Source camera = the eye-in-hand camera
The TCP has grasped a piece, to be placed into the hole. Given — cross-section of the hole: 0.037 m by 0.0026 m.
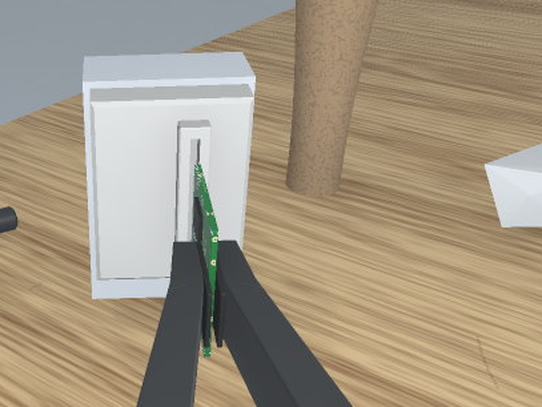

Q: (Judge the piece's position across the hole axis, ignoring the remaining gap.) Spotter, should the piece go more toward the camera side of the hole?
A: Yes
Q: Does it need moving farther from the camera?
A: No.
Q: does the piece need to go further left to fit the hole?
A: no
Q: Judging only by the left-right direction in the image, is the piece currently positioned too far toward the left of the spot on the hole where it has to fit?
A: Yes
